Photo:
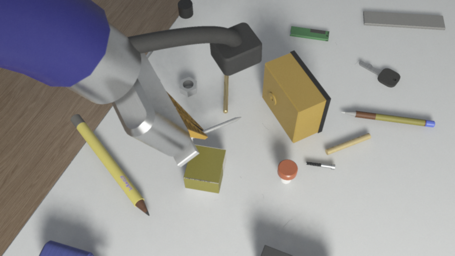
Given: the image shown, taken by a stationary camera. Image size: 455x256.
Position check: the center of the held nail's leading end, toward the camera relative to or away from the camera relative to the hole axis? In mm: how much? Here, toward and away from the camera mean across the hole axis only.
Hard to tell from this view: somewhere between 17.0 mm toward and 3.0 mm toward. A closer look or another angle would help.

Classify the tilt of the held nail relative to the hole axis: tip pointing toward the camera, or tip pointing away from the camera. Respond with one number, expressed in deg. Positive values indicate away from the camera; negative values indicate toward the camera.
-1

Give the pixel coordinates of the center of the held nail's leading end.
[241, 117]

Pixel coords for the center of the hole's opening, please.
[271, 98]

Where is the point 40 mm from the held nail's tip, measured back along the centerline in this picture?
[206, 131]

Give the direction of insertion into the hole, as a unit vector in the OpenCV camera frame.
[0.89, -0.38, 0.24]

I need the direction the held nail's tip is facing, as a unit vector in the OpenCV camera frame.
[0.90, -0.37, 0.23]

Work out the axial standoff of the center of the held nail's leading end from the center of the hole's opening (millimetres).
41.3 mm

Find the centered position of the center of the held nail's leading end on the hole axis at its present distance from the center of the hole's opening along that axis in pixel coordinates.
[238, 112]

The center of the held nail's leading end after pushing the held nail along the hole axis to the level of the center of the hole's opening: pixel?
[275, 102]
